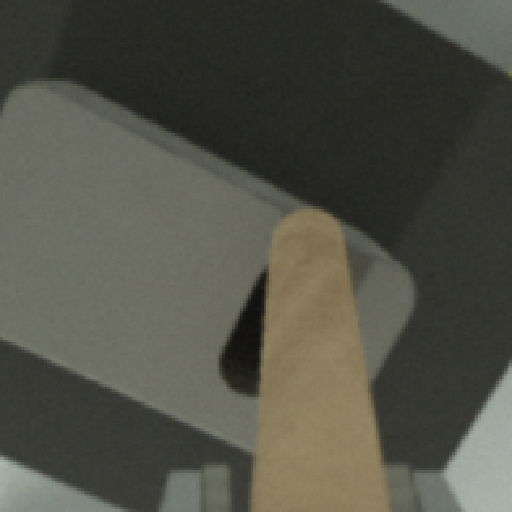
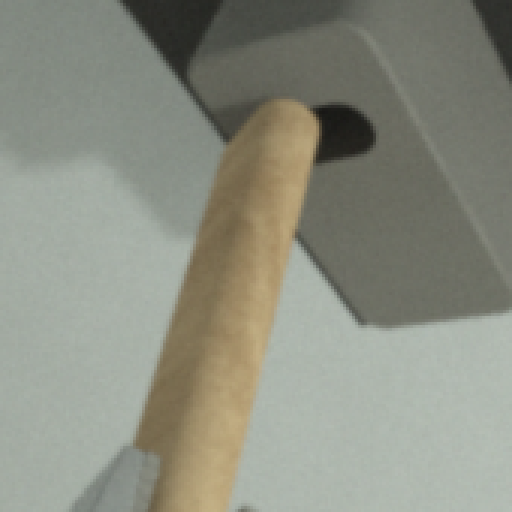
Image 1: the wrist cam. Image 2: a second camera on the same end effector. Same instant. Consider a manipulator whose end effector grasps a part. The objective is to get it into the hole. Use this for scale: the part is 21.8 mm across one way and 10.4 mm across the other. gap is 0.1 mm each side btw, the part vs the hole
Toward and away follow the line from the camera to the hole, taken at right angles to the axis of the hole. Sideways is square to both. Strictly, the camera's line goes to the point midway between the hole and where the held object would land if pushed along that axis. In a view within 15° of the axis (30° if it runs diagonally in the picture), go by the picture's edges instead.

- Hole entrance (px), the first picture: (270, 330)
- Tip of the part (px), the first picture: (304, 285)
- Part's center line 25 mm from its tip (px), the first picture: (306, 340)
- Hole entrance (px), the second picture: (316, 136)
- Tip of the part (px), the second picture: (269, 144)
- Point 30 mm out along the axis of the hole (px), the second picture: (260, 265)
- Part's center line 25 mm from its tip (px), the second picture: (240, 251)
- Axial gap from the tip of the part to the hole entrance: 1 mm
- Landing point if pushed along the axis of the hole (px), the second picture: (272, 139)
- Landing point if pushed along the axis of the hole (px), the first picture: (303, 284)

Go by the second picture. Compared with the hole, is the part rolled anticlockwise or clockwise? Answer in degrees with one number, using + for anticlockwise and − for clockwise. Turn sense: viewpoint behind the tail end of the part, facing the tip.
25

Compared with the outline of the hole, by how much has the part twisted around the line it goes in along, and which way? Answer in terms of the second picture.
Anticlockwise, 25°.

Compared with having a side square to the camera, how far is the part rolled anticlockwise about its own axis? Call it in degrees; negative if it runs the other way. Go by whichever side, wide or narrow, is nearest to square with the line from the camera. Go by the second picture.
-20

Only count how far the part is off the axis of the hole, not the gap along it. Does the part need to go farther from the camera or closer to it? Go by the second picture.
Closer to the camera, by 5 mm.

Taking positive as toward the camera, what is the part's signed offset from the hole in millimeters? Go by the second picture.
-5 mm

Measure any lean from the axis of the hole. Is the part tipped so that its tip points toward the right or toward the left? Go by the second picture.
Its tip points toward the left.

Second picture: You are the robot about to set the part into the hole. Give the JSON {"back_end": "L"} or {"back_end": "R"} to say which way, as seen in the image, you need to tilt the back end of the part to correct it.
{"back_end": "L"}

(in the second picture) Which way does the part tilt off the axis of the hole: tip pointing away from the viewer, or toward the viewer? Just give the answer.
Away

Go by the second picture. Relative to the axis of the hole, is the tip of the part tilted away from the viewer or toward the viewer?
Away
